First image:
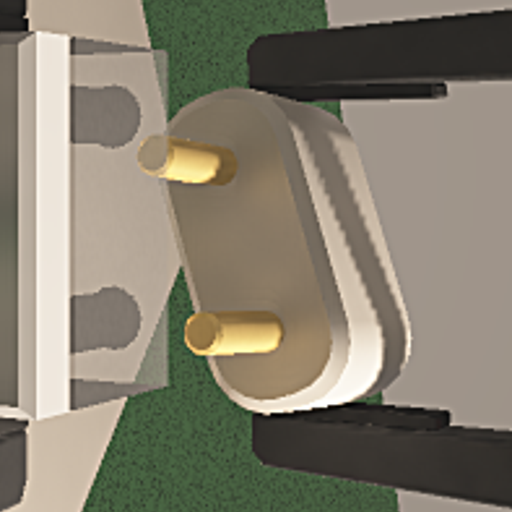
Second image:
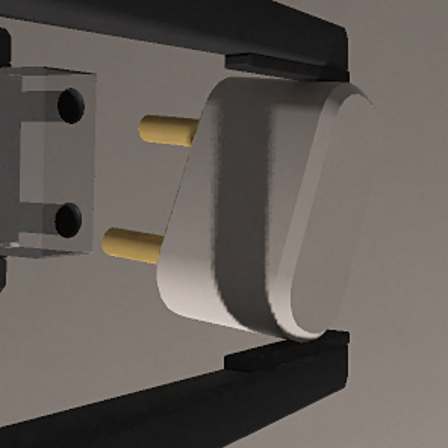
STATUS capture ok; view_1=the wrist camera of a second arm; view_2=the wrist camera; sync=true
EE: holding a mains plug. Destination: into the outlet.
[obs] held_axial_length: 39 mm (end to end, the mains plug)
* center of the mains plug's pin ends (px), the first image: [176, 243]
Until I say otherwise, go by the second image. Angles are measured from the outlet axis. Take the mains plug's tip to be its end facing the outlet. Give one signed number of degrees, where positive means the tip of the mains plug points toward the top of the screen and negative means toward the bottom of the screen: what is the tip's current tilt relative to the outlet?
4
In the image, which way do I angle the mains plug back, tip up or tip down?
Tip down
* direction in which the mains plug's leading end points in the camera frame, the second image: [-0.87, -0.10, 0.48]
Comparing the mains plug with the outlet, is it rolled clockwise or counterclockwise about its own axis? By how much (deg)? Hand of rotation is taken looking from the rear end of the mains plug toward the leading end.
19 deg clockwise
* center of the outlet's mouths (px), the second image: [69, 163]
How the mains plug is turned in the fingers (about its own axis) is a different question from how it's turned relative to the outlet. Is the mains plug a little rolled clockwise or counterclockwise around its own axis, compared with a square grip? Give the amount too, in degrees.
19 deg clockwise
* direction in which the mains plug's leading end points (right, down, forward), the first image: [-0.53, -0.07, -0.84]
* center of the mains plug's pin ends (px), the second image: [128, 183]
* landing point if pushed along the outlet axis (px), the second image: [68, 180]
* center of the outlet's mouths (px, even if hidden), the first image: [113, 217]
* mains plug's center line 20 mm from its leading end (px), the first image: [257, 248]
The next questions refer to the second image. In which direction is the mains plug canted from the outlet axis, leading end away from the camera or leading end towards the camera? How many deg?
1 deg away
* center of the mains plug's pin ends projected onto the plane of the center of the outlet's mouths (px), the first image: [115, 248]
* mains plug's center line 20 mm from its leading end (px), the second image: [228, 197]
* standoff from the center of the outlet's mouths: 0.0131 m
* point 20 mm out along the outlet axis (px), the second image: [163, 166]
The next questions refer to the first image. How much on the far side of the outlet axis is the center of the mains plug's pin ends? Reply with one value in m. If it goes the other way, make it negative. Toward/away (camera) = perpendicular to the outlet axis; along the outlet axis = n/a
0.0000
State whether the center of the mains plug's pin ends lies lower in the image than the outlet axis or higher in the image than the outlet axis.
lower
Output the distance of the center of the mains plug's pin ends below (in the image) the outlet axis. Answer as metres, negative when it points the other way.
0.0029
